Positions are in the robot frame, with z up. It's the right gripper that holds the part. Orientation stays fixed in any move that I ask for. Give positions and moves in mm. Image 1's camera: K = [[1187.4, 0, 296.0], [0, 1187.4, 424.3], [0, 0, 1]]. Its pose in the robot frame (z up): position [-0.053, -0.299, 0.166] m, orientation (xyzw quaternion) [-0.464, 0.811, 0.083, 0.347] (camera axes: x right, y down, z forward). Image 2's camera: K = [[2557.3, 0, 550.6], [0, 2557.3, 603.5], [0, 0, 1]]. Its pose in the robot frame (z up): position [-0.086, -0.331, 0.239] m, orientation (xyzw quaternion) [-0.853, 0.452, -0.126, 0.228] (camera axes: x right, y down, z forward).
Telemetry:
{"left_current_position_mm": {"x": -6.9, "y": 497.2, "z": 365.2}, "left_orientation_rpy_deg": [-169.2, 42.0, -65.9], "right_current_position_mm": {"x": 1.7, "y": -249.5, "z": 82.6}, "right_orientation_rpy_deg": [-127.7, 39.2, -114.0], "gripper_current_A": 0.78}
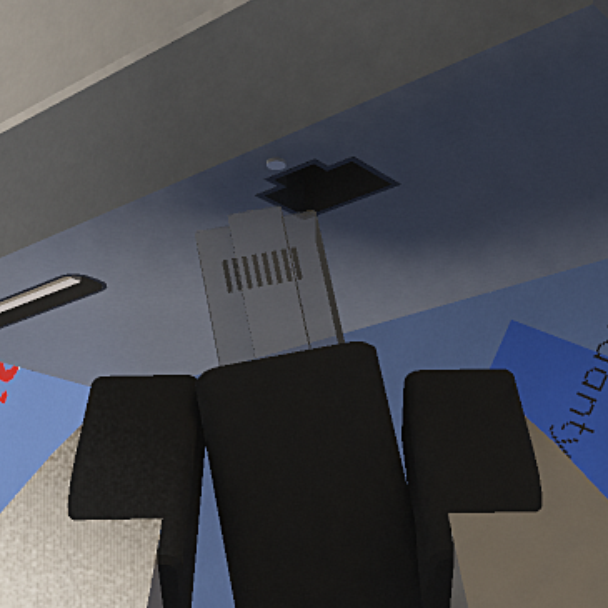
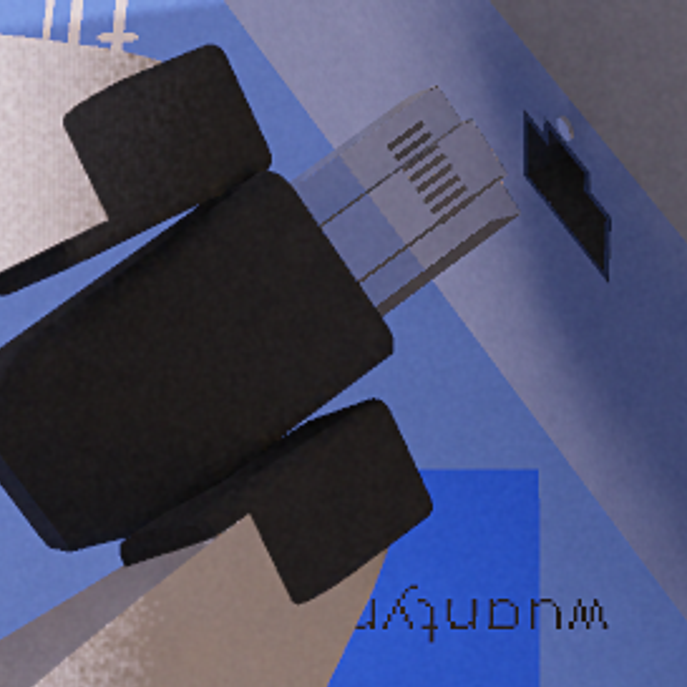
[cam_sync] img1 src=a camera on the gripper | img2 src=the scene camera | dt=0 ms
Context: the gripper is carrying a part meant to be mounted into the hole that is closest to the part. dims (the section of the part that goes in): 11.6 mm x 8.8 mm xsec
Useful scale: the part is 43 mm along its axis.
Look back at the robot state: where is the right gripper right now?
{"x": 1.7, "y": -249.5, "z": 82.6}
